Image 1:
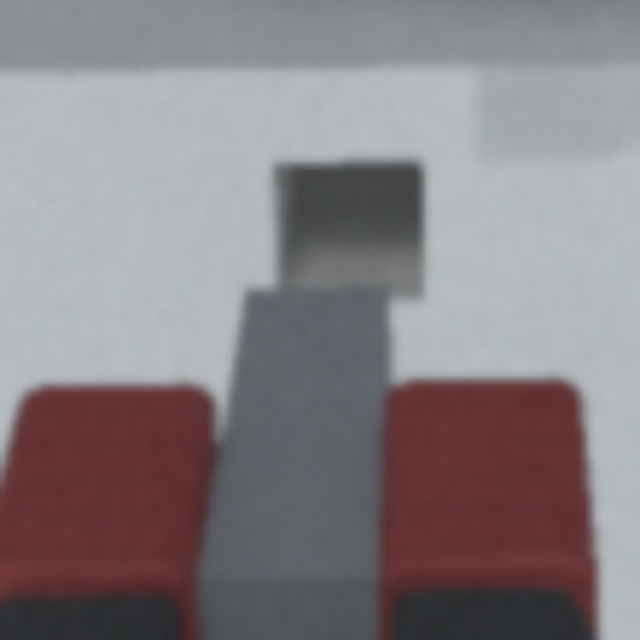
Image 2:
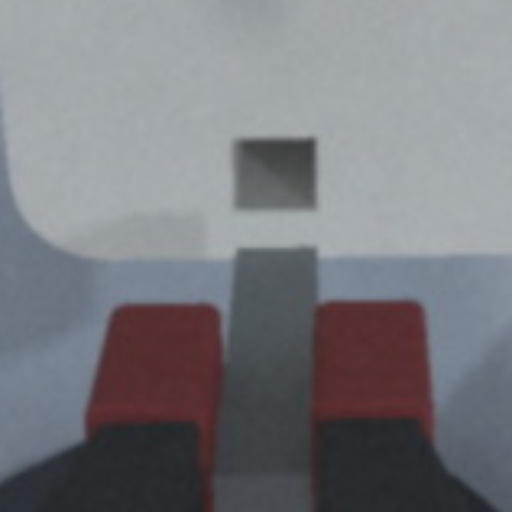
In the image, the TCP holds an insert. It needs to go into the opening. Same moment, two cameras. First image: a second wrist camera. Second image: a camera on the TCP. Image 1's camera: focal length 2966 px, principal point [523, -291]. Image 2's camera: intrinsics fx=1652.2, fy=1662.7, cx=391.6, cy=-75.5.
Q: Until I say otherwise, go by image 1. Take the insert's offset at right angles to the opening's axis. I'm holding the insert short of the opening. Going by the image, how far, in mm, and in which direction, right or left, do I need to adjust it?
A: 1 mm, right
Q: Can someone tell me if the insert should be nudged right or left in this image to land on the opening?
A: It should be nudged right.
